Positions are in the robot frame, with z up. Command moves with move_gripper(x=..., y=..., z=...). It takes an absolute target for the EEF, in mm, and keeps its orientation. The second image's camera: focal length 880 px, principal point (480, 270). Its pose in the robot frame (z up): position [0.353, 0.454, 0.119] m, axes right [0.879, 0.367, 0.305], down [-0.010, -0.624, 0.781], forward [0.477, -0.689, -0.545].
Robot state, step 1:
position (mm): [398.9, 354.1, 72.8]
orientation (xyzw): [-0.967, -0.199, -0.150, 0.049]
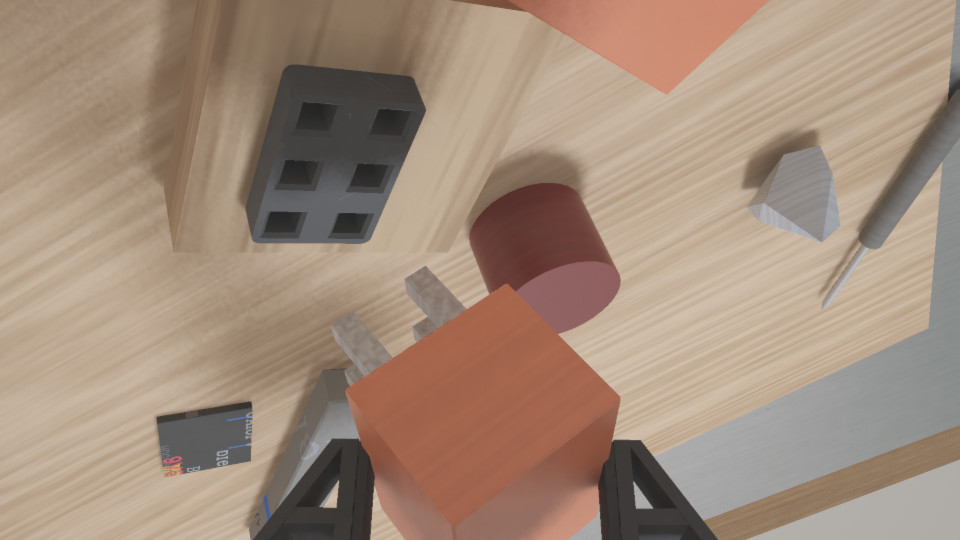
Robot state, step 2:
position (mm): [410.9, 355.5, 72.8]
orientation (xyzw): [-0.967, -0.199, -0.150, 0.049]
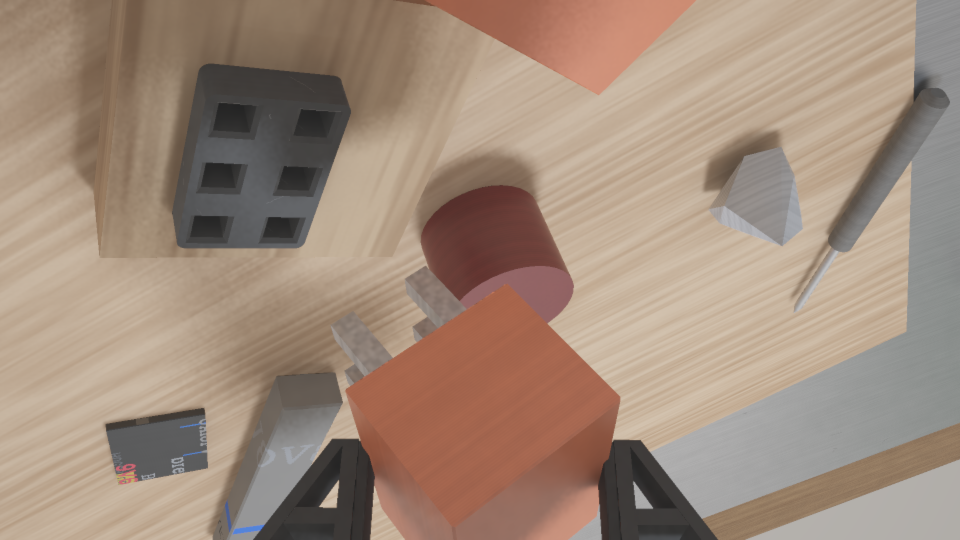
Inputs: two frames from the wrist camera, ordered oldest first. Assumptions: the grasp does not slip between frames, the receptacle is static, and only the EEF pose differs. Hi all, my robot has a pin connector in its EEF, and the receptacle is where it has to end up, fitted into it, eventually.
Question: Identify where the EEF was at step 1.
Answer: [398.9, 354.1, 72.8]
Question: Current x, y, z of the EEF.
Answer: [410.9, 355.5, 72.8]
